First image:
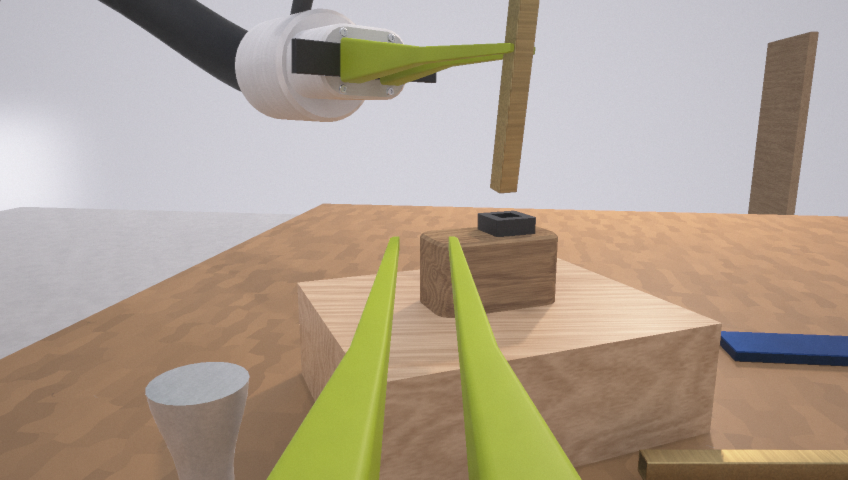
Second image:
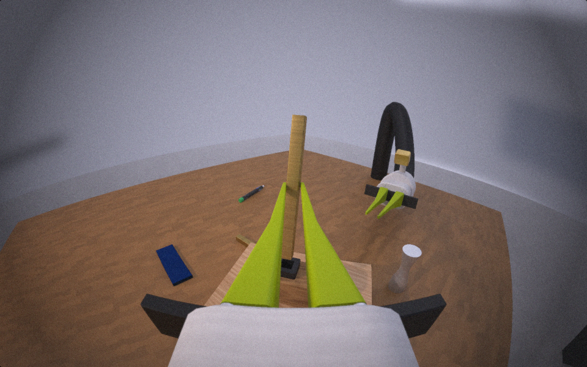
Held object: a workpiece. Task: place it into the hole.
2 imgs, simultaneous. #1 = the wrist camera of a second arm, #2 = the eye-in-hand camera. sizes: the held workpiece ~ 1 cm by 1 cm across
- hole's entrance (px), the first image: (506, 215)
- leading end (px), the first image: (503, 189)
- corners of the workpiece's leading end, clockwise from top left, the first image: (489, 187), (506, 186), (517, 192), (499, 193)
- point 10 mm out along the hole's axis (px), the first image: (506, 195)
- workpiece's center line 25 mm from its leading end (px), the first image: (508, 139)
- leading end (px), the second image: (286, 256)
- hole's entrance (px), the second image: (286, 263)
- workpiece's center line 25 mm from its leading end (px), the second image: (289, 231)
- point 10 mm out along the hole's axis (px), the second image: (287, 256)
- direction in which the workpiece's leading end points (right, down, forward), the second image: [-0.09, 0.97, 0.21]
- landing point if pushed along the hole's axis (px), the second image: (286, 265)
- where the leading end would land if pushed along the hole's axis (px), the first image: (502, 214)
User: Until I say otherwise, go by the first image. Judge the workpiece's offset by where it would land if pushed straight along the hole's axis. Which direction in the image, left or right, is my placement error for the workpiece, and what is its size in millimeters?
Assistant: Left, 2 mm
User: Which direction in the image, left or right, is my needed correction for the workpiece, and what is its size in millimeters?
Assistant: Right, 2 mm
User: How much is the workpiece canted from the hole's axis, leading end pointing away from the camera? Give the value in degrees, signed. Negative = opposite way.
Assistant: 9
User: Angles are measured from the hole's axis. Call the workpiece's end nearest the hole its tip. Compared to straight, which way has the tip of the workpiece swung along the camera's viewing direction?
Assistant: Away from the camera
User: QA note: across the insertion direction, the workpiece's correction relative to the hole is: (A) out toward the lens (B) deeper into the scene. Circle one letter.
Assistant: A
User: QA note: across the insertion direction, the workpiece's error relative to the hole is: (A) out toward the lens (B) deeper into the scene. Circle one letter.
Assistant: B
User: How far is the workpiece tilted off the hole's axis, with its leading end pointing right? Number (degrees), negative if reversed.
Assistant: -5
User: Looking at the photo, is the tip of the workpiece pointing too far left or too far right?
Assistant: It's pointing too far left.
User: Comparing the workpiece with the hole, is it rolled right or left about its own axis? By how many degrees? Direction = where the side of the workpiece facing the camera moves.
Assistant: 2° right
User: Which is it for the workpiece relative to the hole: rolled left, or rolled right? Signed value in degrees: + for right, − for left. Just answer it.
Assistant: 2
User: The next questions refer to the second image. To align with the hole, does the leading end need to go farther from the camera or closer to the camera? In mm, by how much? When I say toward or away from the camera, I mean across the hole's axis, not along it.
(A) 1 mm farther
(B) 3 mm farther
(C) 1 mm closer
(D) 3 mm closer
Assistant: B
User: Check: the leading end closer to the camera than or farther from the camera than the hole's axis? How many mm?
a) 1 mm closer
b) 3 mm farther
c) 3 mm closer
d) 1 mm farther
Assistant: c
